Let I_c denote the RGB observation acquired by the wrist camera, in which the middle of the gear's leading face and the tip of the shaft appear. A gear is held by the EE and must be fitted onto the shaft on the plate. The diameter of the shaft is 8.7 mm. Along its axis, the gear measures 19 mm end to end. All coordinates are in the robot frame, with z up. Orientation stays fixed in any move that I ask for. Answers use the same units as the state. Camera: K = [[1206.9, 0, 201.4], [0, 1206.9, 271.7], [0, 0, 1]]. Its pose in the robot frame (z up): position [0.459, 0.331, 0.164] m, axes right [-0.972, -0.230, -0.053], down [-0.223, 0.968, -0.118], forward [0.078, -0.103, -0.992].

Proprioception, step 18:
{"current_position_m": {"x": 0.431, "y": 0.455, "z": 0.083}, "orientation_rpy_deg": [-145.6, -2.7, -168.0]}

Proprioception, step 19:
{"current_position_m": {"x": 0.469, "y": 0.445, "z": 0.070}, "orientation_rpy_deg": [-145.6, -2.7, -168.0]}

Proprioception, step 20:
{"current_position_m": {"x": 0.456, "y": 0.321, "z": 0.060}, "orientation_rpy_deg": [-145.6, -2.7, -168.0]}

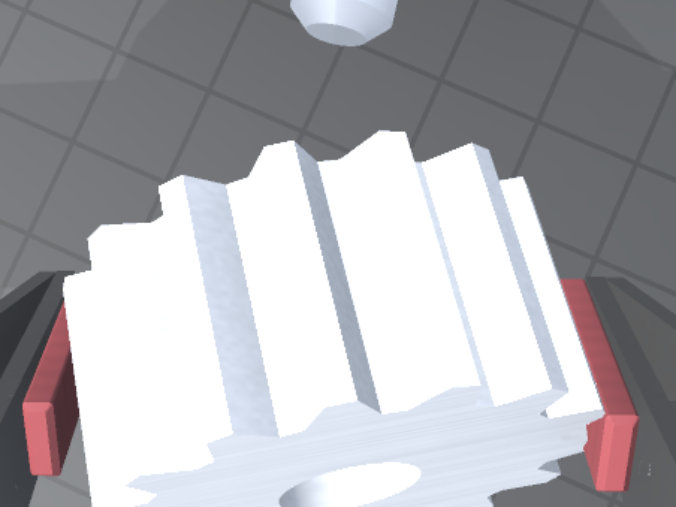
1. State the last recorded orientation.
[-145.6, -2.7, -168.0]
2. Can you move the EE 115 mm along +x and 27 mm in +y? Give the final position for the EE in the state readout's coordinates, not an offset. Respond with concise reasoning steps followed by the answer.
Now at {"x": 0.456, "y": 0.321, "z": 0.060}
Move by {"x": 0.115, "y": 0.027, "z": 0.000}
x: 0.456 + 0.115 = 0.571
y: 0.321 + 0.027 = 0.348
z: 0.060 + 0.000 = 0.060
Answer: {"x": 0.571, "y": 0.348, "z": 0.060}
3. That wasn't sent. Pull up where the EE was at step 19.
{"x": 0.469, "y": 0.445, "z": 0.070}
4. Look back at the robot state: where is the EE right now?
{"x": 0.456, "y": 0.321, "z": 0.060}
